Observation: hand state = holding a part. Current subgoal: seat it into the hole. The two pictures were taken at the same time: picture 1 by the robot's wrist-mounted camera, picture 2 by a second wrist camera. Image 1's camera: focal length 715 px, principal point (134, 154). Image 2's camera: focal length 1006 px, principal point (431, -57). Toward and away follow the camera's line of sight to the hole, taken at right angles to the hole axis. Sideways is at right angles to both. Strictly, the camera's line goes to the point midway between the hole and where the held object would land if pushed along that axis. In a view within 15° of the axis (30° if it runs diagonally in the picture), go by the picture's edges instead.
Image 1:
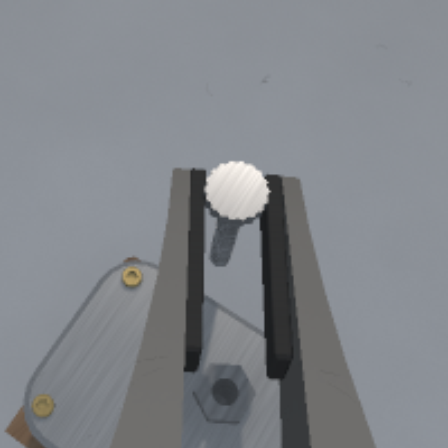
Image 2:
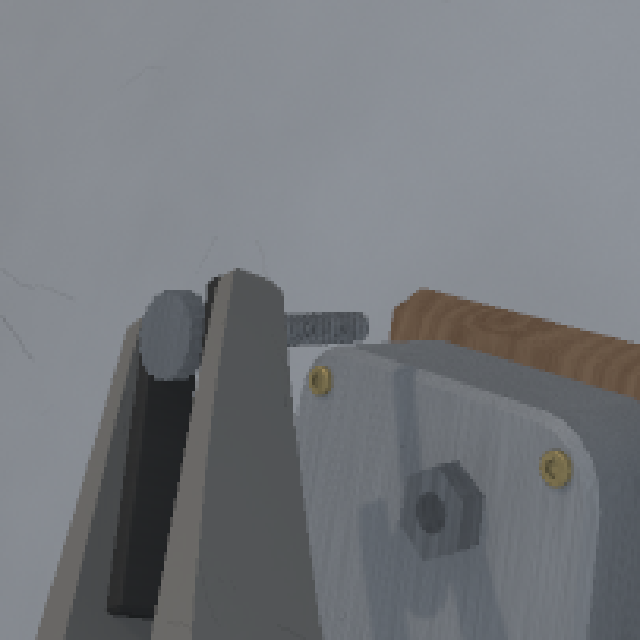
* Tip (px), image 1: (219, 257)
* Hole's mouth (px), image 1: (225, 391)
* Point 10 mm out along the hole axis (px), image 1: (230, 383)
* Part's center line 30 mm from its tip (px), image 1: (235, 195)
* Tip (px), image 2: (359, 327)
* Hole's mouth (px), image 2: (430, 512)
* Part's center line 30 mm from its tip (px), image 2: (179, 334)
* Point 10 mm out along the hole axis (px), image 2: (377, 526)
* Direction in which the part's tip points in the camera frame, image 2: [0.63, 0.25, 0.73]
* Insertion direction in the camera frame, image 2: [0.63, 0.25, 0.73]
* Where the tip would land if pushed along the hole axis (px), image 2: (378, 326)
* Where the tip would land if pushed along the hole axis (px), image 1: (218, 263)
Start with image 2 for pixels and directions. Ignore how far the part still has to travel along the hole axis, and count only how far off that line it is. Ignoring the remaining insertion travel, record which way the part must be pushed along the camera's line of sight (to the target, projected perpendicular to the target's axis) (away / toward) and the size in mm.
Toward, 6 mm
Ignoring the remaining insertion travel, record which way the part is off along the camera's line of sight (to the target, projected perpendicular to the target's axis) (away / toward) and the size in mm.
Away, 6 mm
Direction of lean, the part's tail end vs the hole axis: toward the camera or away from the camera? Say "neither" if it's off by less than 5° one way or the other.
neither
